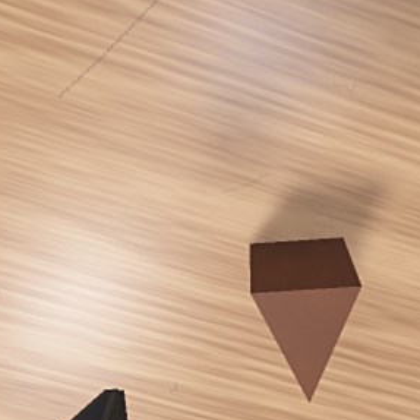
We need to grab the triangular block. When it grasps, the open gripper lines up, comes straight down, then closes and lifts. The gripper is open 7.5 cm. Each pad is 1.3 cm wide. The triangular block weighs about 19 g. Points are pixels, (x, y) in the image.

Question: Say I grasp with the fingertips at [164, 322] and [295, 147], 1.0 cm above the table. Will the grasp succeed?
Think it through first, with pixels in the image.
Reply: Way in: clear.
Between the pads: nothing. They close 0.3 cm to the side of it.
Answer: No
